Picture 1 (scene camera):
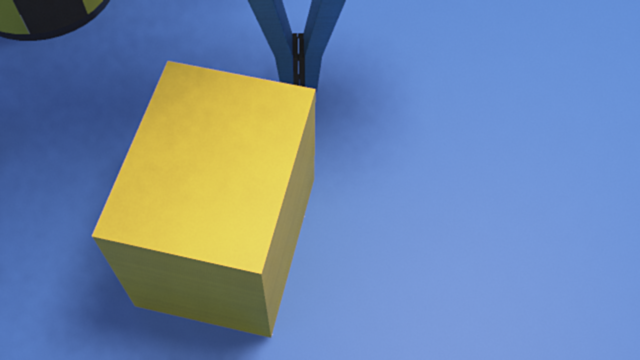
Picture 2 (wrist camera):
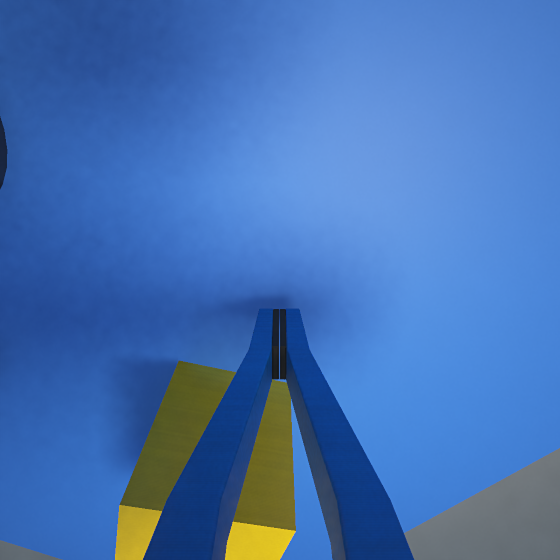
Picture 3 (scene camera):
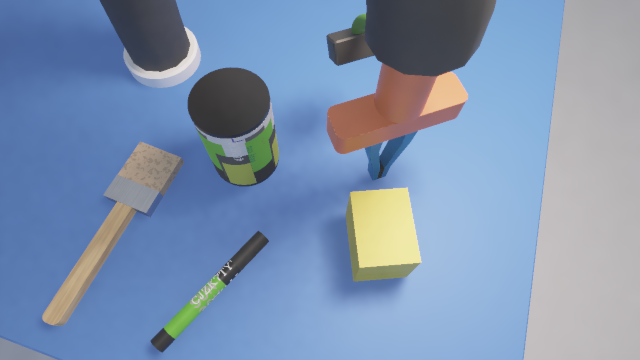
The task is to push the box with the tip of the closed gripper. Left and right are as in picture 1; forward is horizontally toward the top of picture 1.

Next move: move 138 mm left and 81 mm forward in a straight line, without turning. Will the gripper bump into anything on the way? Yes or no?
Yes
